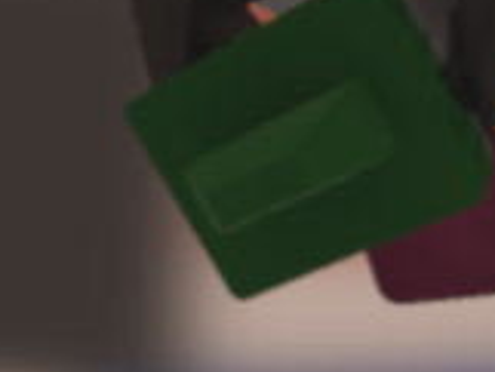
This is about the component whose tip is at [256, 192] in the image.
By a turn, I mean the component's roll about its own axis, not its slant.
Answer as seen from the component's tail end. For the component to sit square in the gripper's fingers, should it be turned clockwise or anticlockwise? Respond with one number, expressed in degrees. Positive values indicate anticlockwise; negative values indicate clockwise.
13.0
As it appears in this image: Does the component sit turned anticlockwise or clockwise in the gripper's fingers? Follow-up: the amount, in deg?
Anticlockwise, 13.0 deg
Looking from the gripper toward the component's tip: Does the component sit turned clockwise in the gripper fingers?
Yes
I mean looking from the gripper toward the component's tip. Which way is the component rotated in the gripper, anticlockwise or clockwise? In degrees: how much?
Clockwise, 13.0 deg
